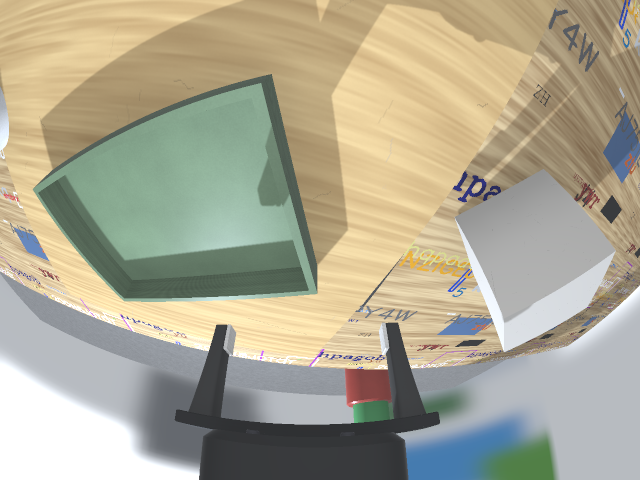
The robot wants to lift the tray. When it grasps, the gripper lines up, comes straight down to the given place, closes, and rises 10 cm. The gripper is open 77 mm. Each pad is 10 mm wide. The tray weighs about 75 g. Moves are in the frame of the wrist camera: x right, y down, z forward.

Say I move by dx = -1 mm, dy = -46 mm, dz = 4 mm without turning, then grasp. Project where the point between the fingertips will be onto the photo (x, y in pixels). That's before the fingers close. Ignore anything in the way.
(302, 240)

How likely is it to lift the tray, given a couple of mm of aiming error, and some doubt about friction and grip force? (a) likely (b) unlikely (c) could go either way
a

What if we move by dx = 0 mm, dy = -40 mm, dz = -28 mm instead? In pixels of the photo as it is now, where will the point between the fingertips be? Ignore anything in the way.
(300, 255)

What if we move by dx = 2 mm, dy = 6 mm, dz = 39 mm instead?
(312, 319)
